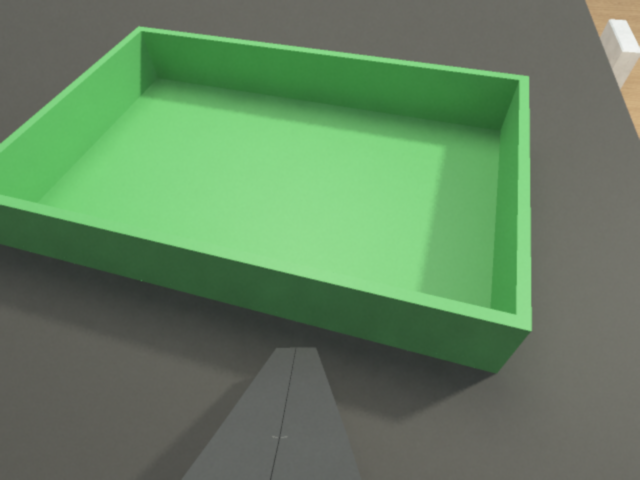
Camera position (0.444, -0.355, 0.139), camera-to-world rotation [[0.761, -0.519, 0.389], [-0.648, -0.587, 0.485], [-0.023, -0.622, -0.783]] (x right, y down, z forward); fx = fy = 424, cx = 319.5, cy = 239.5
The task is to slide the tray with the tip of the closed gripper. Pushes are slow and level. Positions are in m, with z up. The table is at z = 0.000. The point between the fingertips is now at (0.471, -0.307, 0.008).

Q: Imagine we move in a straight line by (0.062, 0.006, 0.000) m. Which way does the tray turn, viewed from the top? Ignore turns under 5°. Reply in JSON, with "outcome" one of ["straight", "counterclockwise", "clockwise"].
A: {"outcome": "counterclockwise"}

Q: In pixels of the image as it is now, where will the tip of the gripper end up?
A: (412, 248)

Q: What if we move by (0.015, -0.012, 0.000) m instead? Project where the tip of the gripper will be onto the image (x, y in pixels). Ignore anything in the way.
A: (356, 360)

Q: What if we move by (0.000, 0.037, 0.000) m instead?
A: (233, 286)

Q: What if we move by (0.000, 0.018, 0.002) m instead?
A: (263, 320)
